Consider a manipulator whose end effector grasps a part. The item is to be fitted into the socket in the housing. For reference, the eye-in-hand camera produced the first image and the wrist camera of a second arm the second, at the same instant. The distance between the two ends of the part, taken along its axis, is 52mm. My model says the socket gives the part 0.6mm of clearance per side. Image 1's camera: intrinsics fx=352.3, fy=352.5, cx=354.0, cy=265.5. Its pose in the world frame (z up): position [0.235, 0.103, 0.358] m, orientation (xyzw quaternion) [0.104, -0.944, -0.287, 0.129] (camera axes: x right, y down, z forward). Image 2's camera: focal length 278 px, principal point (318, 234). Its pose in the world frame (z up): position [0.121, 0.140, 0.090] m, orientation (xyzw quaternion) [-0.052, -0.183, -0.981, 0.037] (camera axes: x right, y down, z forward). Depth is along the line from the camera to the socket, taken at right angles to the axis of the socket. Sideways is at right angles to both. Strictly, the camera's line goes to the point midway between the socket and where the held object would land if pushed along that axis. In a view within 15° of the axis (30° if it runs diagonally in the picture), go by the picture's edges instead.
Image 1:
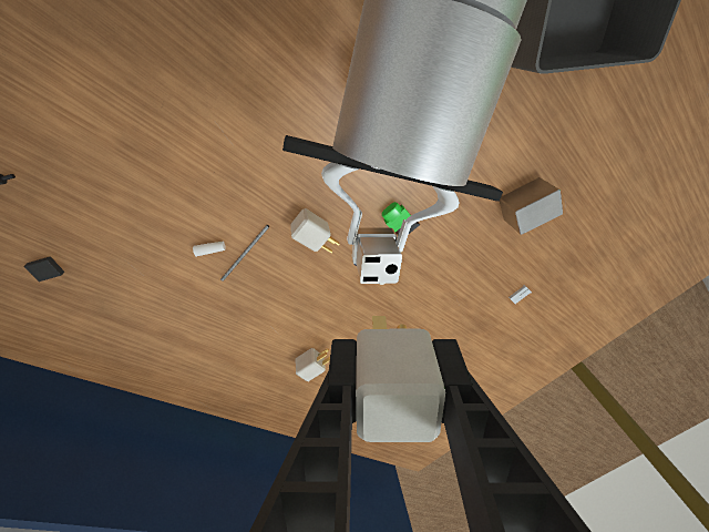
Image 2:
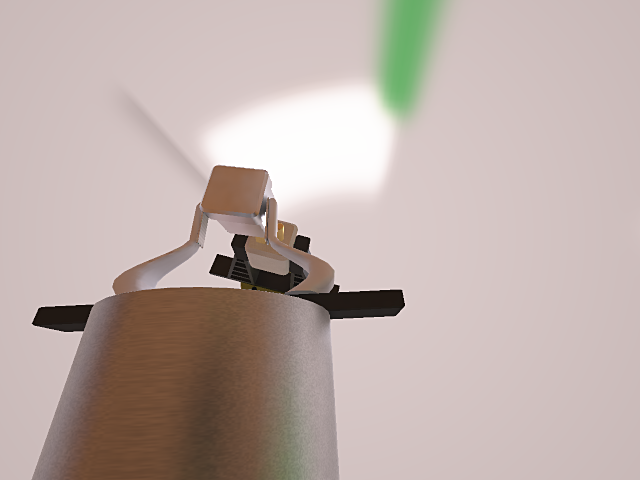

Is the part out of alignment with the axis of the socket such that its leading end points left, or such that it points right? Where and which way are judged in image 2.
Right
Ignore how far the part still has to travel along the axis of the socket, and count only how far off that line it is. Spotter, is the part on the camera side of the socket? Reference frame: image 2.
No
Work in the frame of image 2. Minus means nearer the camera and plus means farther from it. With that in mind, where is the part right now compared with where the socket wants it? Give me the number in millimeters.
+8.8 mm
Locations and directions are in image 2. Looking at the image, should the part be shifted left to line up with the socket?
Yes
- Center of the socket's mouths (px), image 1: (381, 269)
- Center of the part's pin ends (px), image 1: (389, 327)
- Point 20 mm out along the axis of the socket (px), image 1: (388, 292)
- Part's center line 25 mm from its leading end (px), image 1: (393, 364)
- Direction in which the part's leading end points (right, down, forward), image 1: [0.02, -0.46, 0.89]
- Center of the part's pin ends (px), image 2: (270, 223)
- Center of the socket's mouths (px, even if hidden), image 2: (253, 217)
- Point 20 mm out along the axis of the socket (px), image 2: (263, 232)
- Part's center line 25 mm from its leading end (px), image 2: (272, 240)
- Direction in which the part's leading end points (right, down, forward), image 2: [0.11, -0.44, -0.89]
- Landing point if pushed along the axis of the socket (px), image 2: (256, 197)
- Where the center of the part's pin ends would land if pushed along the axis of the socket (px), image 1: (377, 285)
